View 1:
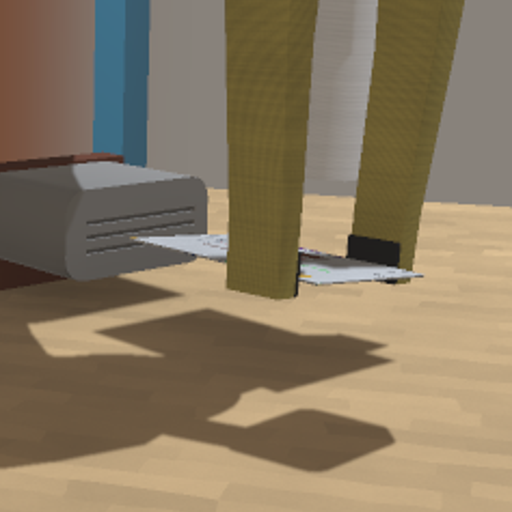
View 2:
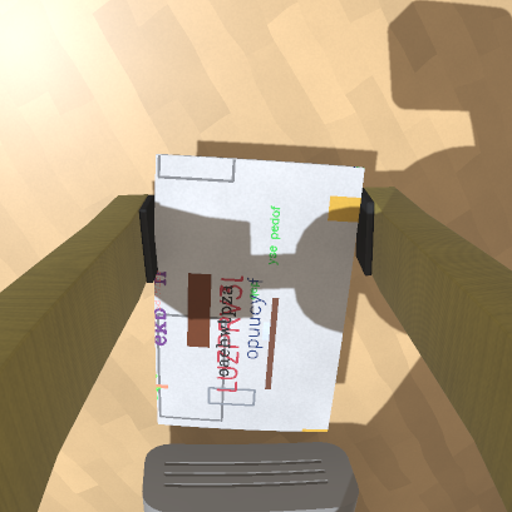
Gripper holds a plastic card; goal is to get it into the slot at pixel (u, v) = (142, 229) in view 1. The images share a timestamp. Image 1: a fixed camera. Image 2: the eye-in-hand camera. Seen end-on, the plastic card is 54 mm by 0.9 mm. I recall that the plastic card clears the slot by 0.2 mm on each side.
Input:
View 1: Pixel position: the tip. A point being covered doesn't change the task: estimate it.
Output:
(184, 236)

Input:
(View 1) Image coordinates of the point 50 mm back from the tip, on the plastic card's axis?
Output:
(287, 260)

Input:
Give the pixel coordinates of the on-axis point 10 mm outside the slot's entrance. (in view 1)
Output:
(160, 233)

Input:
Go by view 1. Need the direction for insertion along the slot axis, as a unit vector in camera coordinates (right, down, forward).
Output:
[-0.63, -0.17, 0.76]

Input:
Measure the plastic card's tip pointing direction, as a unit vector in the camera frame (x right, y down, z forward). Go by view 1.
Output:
[-0.63, -0.17, 0.76]

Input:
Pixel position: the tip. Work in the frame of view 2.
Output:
(242, 429)

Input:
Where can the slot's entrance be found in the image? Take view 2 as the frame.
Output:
(245, 474)

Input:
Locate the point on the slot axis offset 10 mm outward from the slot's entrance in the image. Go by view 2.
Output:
(247, 452)

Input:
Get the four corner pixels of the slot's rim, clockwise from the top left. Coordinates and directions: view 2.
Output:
(168, 472), (320, 470), (321, 472), (168, 475)

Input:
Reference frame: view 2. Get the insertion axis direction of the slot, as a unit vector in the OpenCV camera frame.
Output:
[-0.08, 0.95, 0.30]

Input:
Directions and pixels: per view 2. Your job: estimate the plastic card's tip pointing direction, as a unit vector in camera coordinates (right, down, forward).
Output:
[-0.08, 0.95, 0.30]

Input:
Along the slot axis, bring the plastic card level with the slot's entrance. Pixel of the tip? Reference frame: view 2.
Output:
(240, 475)

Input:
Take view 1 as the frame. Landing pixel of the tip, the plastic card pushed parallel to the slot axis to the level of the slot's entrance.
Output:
(145, 228)

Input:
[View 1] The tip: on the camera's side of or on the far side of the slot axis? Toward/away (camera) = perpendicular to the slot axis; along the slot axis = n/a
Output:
Far side

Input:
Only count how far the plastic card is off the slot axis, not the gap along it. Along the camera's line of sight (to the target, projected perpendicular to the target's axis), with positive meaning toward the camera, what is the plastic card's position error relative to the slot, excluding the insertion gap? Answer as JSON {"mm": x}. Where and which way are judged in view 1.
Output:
{"mm": -1.7}

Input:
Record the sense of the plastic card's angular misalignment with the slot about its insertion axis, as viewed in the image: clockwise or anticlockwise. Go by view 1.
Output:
clockwise

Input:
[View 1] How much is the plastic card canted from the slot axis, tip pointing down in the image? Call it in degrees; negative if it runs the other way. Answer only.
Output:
0.0

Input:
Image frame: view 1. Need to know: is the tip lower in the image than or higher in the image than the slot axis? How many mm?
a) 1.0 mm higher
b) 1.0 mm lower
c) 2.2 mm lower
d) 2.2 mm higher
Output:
a

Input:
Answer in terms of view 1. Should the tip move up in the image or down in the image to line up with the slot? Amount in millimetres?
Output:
Down, 1.0 mm

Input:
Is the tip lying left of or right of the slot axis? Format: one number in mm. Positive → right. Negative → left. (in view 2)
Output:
-1.8

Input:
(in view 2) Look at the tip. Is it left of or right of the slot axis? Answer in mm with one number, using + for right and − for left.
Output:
-1.8
